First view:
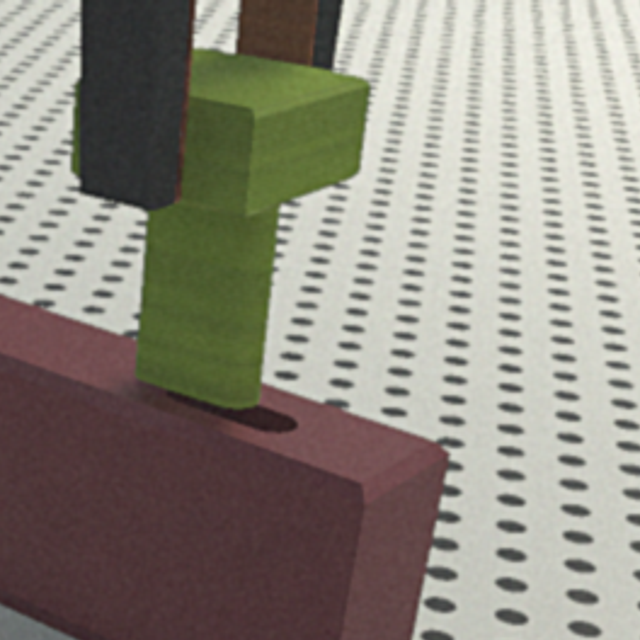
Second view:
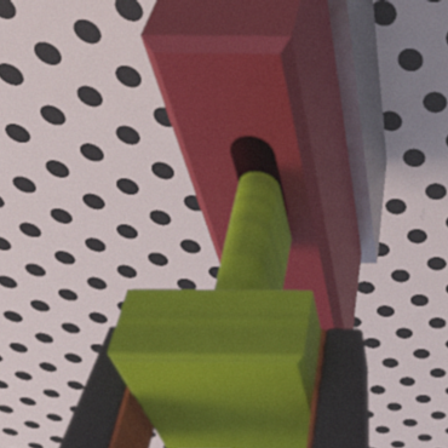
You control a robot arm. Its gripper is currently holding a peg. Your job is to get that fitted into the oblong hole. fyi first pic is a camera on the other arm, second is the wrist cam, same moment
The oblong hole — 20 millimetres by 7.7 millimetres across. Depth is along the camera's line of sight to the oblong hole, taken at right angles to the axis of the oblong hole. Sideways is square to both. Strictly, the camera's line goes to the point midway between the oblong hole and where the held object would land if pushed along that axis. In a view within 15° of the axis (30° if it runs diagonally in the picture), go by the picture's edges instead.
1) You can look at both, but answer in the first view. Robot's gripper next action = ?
Move the peg 5.2 mm right and 3.0 mm toward the camera. Then guide it straight in.
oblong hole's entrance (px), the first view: (231,408)
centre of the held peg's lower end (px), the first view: (196,386)
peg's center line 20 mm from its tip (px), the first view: (209,245)
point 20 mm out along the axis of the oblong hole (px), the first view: (251,267)
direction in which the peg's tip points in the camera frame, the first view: [-0.02, 0.88, 0.48]
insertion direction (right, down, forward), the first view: [-0.05, 0.87, 0.49]
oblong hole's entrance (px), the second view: (260,182)
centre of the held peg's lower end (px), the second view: (266,213)
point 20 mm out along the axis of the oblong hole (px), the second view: (240,263)
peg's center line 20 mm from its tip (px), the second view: (249,297)
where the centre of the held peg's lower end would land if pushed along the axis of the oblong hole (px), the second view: (267,208)
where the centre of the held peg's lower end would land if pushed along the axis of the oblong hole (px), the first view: (195,395)
